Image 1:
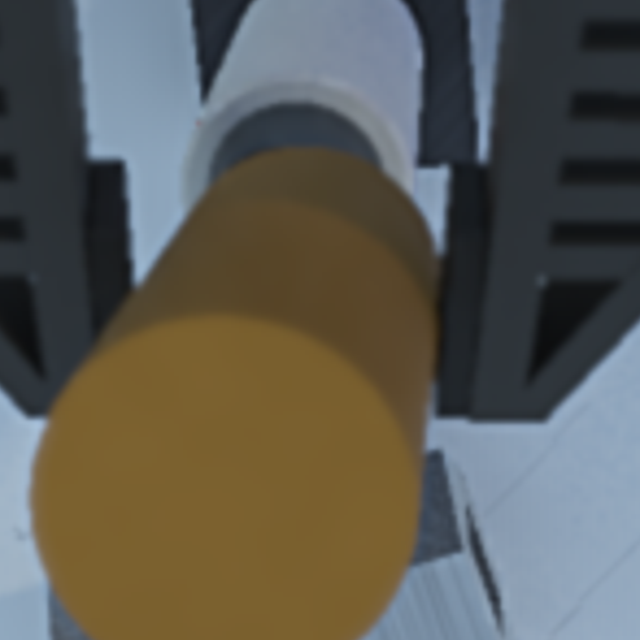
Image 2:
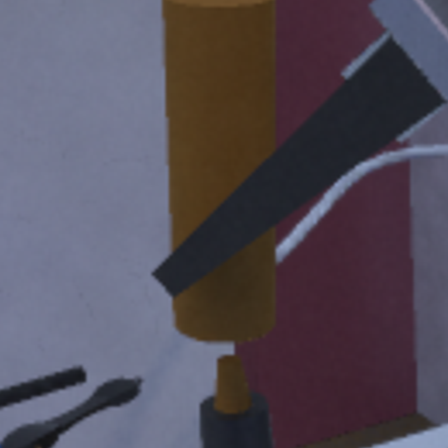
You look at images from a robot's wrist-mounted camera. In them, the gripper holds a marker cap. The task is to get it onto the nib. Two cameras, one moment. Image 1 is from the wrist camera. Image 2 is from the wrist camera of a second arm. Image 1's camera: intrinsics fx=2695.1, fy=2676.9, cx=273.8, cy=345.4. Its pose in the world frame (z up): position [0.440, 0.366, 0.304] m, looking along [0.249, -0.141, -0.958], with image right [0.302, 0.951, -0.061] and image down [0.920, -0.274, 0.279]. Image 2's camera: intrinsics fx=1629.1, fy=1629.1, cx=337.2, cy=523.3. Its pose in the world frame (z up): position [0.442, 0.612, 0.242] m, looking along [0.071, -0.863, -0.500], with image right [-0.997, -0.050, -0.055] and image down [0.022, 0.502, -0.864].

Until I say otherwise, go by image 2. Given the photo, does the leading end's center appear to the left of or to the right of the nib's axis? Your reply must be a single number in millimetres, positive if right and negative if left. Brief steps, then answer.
Leading end at x=224, y=323, nib at x=229, y=359
Gap along the axis ≈ 8.2 mm
Pushed straight on, it lands at x=228, y=365
Its miss has a component of 0.9 px left
Scale that way ≈ 5.51 px/mm
Offset = 0.9 / 5.51 = 0.2 mm
Final answer: -0.2
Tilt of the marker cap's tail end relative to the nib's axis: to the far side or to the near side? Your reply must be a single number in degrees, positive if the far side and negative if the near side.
-1
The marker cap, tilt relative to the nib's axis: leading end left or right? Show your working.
Leading end at x=224, y=323
50 mm back along its center line: x=219, y=39
If it were straight, that would be at x=197, y=39
The difference has a component of 22.1 px right
At about 6.14 px/mm, that's 22.1 / 6.14 = 3.6 mm
Its tail end leans asin(3.6 / 50) = 4° that way, so its leading end points left
Final answer: Left
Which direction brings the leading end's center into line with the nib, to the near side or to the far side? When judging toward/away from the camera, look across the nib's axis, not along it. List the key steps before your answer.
Image 2: leading end at x=224, y=323, nib at x=229, y=359
Image 1: leading end at x=306, y=278, nib at x=278, y=262
Let g be the gap along the axis, d the offset away from image 2's camera, and s the offset to the right in image 2
s ≈ -0.2 mm
In image 2 it looks 6.4 mm out along the axis: 0.91 g + 0.41 d = 6.4
In image 1 it looks 2.1 mm across the axis (right is positive): -0.78 d - 0.63 s = 2.1
Solving: g = 8.2 mm, d = -2.5 mm
Final answer: Far side
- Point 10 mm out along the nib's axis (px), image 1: x=270, y=299
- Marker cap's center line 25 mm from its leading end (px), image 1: x=277, y=358
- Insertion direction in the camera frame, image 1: [0.06, -0.28, 0.96]
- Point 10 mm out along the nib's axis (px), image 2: x=224, y=308
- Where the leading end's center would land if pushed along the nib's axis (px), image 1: x=312, y=249
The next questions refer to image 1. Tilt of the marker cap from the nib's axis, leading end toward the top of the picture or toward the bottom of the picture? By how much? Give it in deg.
4° down
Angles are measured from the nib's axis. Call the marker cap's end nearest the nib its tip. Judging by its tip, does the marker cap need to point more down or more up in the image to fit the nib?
up
